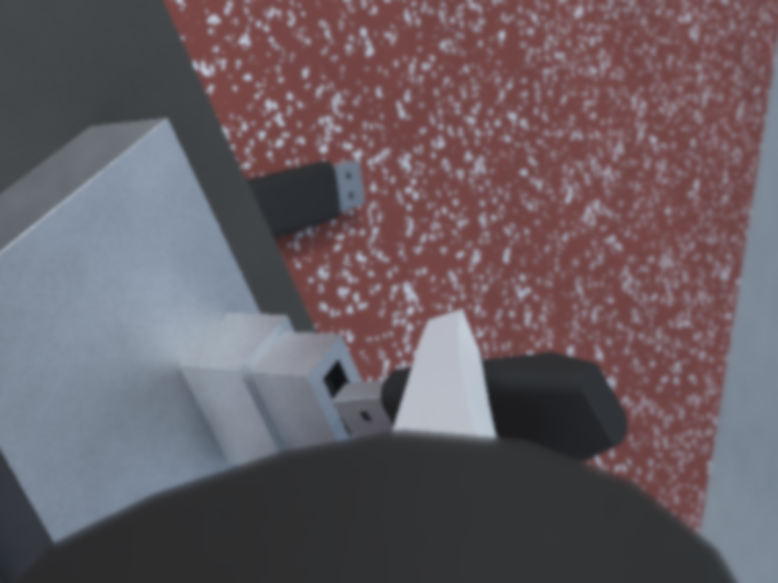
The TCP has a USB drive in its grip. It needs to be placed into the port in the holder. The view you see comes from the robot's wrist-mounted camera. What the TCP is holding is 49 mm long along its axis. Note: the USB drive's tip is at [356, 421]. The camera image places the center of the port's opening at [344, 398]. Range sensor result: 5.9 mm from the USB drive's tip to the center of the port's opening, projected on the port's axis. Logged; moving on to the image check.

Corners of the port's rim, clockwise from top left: [338, 358], [365, 417], [350, 437], [322, 378]
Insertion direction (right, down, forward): [-0.79, 0.13, 0.61]
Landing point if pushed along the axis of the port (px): [328, 418]
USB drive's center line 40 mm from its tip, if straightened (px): [573, 444]

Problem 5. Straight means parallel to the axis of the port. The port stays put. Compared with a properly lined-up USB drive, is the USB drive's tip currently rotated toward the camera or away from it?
The tip is rotated 7.4° away from the camera.

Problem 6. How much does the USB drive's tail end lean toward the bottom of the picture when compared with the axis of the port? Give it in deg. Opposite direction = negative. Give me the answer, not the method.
-6.8

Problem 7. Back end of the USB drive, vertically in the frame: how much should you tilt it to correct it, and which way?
6.8°, down

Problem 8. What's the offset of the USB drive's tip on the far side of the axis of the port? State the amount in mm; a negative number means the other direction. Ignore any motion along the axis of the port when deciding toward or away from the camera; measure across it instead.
-3

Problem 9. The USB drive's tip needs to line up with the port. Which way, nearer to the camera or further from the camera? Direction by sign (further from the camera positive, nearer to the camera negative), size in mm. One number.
3
